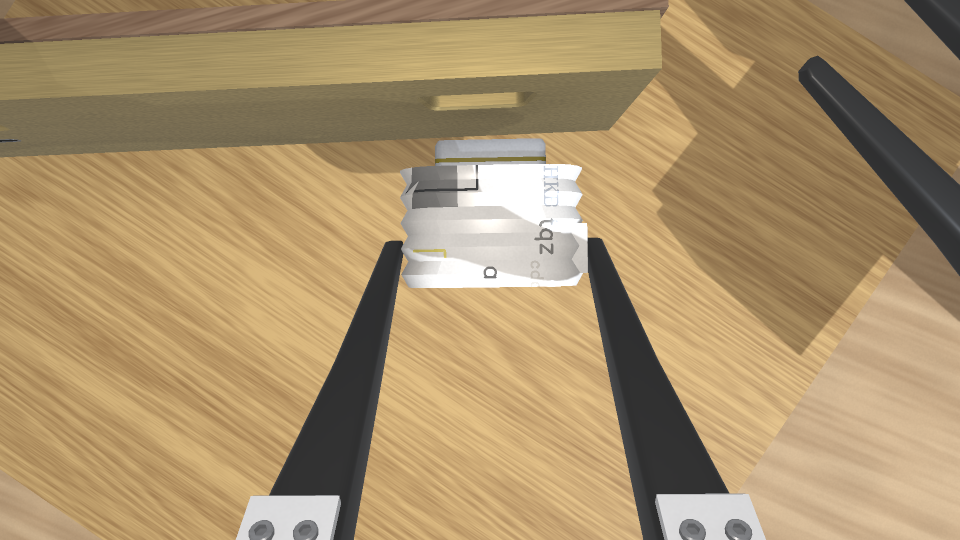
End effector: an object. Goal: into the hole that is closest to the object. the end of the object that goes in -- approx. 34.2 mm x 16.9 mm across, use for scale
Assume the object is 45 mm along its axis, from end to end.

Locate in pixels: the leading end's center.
[490, 144]
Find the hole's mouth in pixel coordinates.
[477, 101]
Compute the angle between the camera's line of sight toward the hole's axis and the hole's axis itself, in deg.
77°
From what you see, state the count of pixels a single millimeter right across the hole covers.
3.2
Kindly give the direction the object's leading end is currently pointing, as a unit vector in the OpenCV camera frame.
[-0.01, -1.00, 0.01]
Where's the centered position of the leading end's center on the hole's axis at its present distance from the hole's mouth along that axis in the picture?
[478, 141]
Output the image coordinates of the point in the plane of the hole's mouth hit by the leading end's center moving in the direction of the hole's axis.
[488, 105]
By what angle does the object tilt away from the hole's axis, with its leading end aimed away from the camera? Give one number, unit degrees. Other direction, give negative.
+1
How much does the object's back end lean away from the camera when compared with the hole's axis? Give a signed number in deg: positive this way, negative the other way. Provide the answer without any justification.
-1
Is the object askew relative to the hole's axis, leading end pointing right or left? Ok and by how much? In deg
right, 1°
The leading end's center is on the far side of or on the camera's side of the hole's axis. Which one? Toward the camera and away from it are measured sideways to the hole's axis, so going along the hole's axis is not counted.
far side
